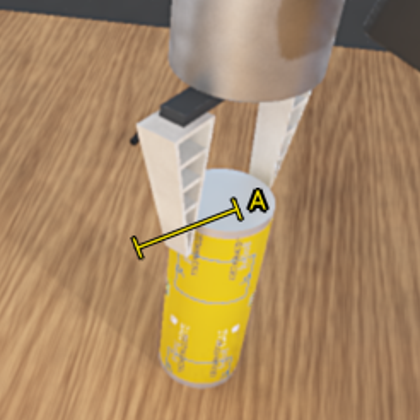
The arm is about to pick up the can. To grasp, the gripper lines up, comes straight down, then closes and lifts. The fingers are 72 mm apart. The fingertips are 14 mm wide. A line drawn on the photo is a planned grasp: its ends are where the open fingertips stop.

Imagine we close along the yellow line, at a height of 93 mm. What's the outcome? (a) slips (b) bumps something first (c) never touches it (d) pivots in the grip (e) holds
a
